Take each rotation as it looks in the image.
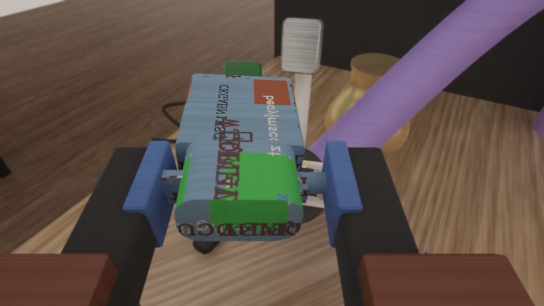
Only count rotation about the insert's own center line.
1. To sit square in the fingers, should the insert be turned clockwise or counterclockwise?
Counterclockwise
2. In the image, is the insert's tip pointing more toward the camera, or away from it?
Away
